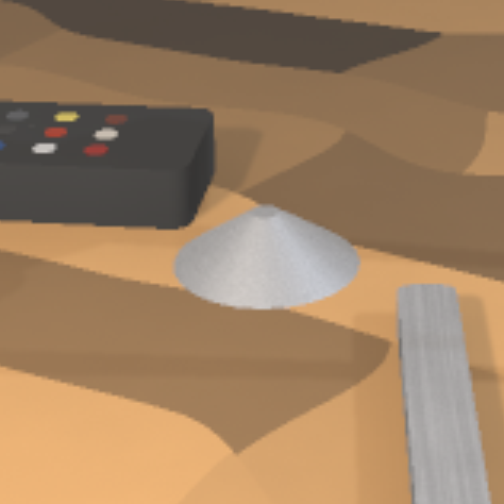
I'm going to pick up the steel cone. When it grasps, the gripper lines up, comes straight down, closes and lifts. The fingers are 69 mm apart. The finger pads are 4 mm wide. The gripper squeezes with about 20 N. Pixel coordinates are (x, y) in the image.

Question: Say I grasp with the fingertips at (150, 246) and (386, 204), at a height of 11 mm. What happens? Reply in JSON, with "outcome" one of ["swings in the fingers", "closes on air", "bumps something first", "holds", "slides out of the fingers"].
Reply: {"outcome": "slides out of the fingers"}
